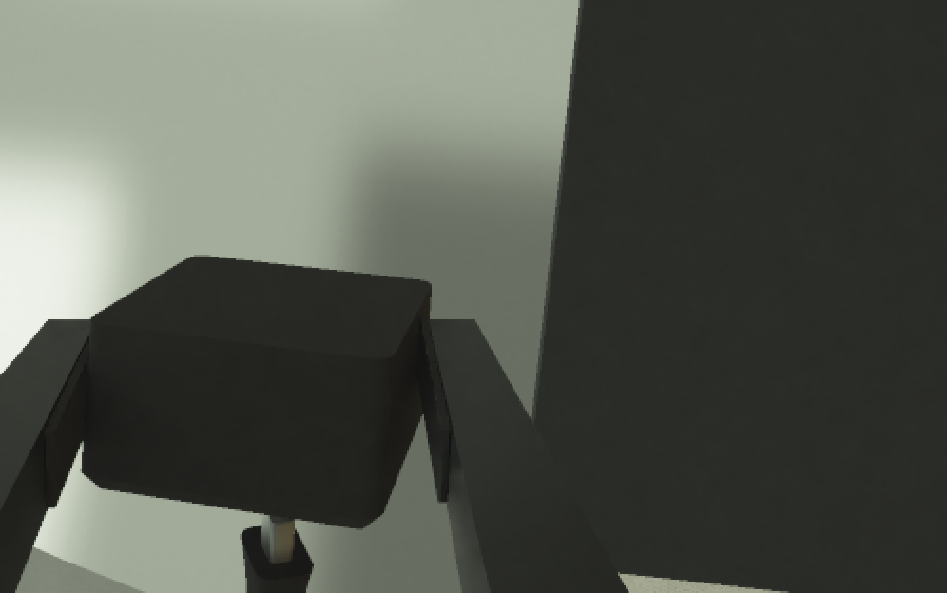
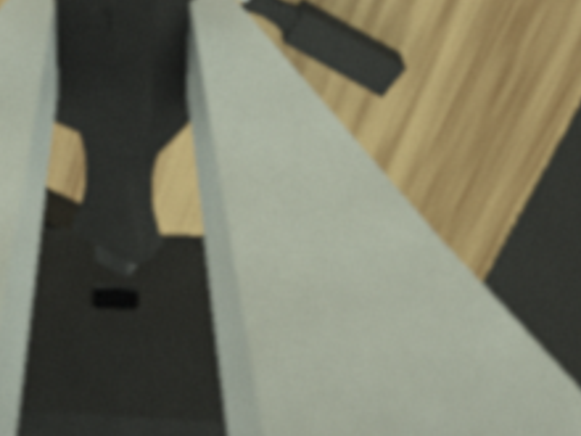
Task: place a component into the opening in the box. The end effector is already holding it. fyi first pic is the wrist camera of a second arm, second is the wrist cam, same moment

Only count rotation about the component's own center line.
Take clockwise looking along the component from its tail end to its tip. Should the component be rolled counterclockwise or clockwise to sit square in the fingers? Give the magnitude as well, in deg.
Counterclockwise, 32 deg
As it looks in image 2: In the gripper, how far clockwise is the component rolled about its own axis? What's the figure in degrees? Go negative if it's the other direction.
32
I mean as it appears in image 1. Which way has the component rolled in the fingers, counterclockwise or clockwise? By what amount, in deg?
Counterclockwise, 32 deg
